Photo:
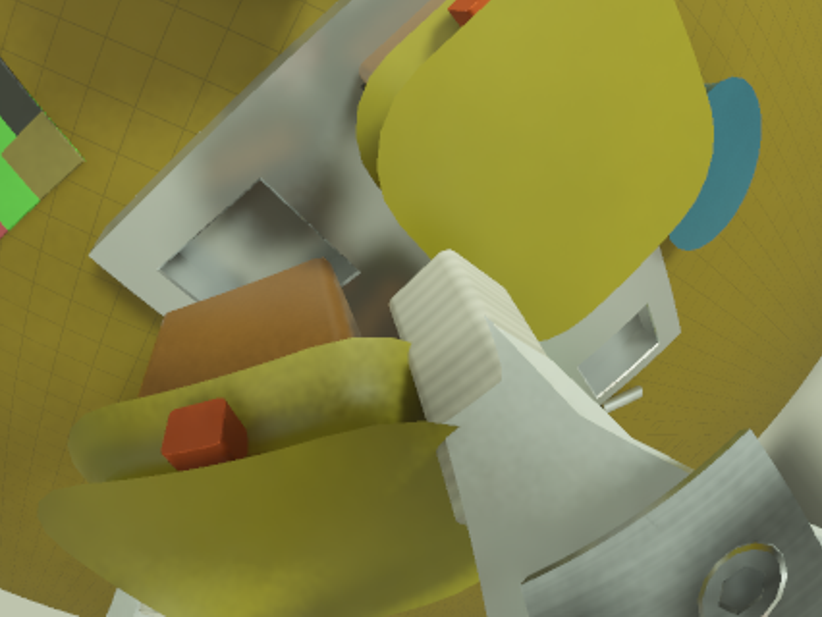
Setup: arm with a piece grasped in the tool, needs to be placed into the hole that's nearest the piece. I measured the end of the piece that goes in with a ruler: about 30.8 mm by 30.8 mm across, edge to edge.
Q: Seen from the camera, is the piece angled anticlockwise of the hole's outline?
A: No
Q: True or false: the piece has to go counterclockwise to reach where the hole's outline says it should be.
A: True.
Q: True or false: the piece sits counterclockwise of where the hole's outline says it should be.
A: False.
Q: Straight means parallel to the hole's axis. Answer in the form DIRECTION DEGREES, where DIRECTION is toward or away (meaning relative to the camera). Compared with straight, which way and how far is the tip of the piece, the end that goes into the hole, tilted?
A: away 5.5
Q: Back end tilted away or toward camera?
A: toward
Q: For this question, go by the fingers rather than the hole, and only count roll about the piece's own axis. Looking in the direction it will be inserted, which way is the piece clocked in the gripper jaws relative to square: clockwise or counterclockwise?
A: Clockwise
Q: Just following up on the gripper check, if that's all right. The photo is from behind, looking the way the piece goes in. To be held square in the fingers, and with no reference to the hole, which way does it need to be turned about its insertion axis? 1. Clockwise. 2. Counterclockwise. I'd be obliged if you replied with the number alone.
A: 2
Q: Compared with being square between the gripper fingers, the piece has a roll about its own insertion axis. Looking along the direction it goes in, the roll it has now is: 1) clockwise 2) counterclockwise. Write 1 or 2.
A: 1
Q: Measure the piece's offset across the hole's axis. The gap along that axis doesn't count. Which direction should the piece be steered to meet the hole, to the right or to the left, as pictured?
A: It should be steered to the left.
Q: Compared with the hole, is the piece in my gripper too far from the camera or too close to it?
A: It's too far from the camera.
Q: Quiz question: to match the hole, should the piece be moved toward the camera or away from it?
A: Toward it
